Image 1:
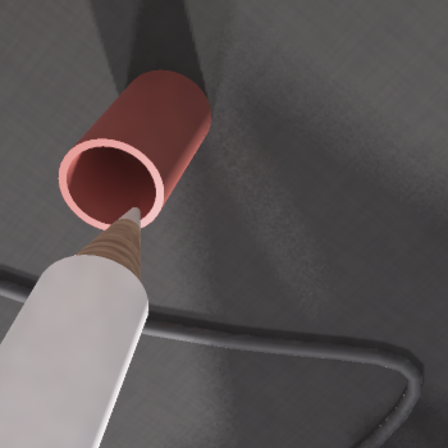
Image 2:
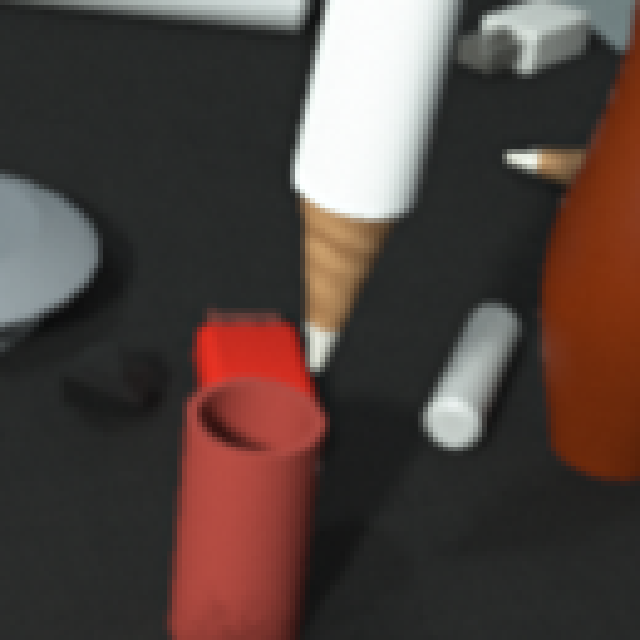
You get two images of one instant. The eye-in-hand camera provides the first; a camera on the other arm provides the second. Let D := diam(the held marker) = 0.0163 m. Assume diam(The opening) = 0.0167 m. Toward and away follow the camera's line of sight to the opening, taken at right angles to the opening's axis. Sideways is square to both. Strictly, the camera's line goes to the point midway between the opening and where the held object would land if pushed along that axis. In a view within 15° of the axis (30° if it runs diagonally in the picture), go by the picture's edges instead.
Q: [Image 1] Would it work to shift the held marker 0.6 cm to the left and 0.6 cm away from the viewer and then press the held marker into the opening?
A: Not yet. Swing the held marker's rear end 4° to the left and 3° away from the viewer, pivoting on its leading end. Then make that move, and push it straight in.
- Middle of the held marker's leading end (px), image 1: [135, 211]
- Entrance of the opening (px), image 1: [111, 186]
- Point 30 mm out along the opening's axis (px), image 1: [47, 272]
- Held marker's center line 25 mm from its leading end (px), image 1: [98, 288]
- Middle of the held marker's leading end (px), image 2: [316, 365]
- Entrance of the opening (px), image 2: [255, 416]
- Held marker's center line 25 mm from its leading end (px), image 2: [350, 209]
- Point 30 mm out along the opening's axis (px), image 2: [274, 228]
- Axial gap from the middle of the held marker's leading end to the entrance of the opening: 1.1 cm
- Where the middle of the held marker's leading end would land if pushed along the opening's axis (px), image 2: [308, 433]
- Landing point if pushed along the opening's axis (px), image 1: [154, 183]
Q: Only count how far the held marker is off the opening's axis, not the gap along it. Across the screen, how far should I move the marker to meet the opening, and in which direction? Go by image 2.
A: 8 mm to the left
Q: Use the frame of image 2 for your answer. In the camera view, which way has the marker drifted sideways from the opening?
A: To the right
